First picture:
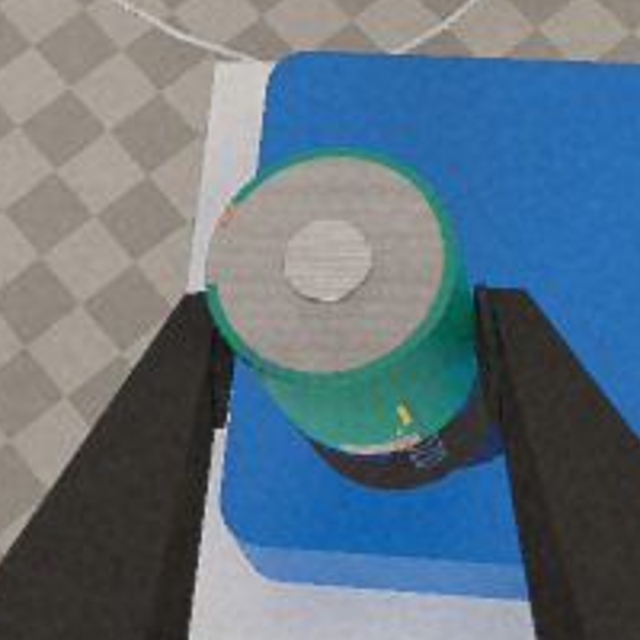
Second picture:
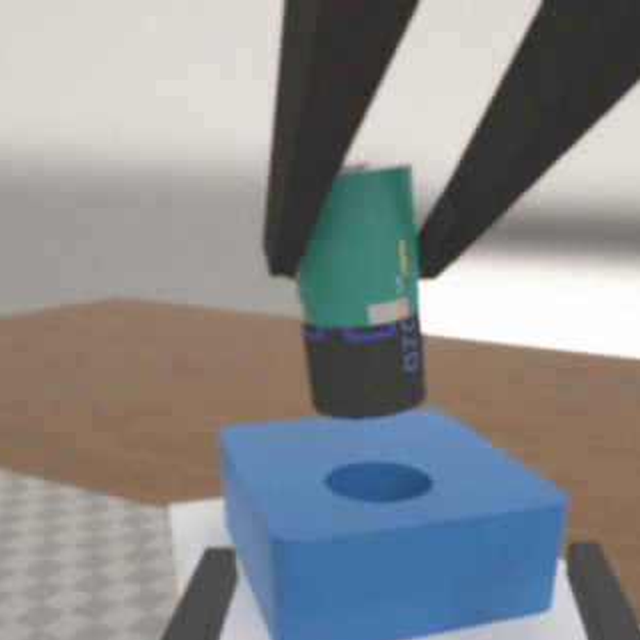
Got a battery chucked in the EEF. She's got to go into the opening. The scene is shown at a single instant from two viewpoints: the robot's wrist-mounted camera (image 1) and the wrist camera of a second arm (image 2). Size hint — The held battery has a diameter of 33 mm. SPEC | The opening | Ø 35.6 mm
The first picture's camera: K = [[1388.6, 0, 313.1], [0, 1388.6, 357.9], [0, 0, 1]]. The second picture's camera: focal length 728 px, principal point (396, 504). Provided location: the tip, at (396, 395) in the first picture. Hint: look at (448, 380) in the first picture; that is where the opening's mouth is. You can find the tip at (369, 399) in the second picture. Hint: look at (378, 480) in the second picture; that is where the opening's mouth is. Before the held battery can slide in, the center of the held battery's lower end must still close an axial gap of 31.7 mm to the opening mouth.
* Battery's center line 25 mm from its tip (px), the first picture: (372, 349)
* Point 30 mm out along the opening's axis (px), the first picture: (451, 326)
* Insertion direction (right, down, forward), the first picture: [0.07, 0.32, 0.94]
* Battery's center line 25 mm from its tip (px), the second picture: (360, 312)
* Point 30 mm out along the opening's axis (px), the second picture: (380, 391)
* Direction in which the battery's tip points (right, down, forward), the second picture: [0.08, 0.88, 0.46]
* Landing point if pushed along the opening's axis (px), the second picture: (367, 499)
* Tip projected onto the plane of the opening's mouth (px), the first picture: (399, 444)

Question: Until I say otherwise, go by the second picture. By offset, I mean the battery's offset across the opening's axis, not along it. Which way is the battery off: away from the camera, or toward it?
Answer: toward

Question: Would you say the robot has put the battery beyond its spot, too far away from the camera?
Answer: No

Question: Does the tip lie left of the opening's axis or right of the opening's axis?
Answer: Left

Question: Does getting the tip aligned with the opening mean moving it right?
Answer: Yes

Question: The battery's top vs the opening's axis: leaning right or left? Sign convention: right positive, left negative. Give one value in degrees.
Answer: -6.2

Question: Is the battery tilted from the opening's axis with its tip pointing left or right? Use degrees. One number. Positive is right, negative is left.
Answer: 6.2

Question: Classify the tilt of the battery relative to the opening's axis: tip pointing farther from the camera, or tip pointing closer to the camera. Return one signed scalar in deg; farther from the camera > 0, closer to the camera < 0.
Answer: 3.9

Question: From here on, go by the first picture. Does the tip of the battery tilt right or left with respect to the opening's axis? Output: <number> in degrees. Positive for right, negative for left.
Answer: 7.2

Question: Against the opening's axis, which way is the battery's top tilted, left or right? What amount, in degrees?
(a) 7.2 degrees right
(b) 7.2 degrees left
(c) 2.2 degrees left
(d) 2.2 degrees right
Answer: b
